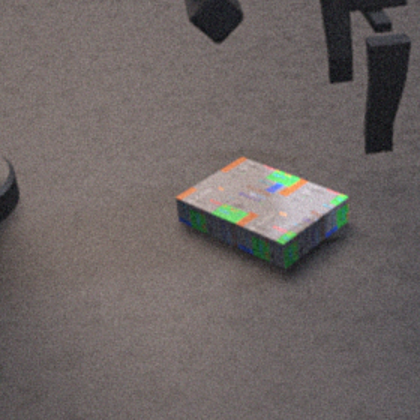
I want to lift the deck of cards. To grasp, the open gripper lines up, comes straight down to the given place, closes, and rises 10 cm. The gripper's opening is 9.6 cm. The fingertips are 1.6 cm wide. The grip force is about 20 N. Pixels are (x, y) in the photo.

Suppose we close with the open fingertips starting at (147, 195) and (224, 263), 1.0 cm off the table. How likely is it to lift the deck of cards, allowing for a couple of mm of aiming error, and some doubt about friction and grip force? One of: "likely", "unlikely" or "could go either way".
unlikely
